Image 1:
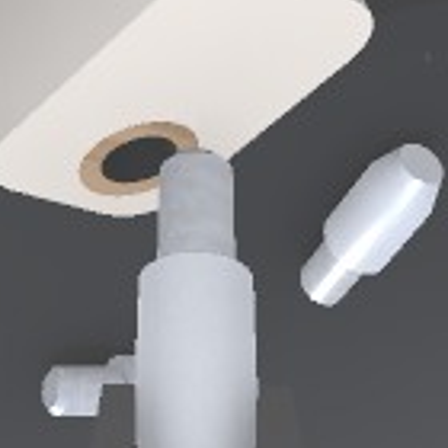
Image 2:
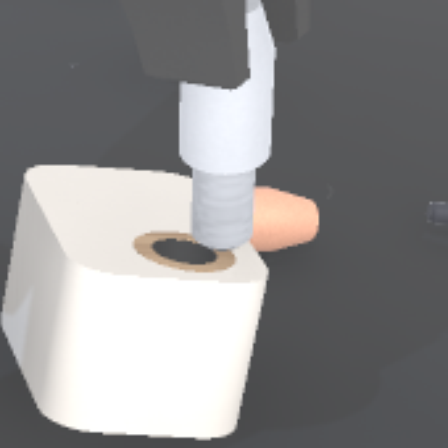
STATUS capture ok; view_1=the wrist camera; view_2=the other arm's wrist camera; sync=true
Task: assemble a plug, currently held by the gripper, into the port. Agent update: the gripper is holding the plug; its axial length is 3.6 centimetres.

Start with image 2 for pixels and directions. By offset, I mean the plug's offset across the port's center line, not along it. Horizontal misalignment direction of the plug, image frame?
right
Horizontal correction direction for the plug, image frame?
left
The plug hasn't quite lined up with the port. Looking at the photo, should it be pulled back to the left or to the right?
It should be pulled back to the left.
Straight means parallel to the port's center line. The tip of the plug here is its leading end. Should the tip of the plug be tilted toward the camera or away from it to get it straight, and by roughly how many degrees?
Toward the camera, 14.4°
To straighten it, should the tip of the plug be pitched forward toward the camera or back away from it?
The tip should be pitched forward toward the camera.
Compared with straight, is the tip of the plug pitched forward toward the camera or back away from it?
The tip is pitched back away from the camera.
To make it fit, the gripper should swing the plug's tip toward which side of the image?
Left
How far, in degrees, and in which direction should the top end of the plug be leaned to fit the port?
7.7° to the right
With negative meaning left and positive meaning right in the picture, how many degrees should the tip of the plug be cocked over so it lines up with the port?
-7.7°
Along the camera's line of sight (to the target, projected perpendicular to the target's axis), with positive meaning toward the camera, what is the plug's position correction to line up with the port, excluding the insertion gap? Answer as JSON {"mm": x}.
{"mm": 4.7}
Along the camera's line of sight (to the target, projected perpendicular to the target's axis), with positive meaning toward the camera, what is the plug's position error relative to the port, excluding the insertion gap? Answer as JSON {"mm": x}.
{"mm": -4.7}
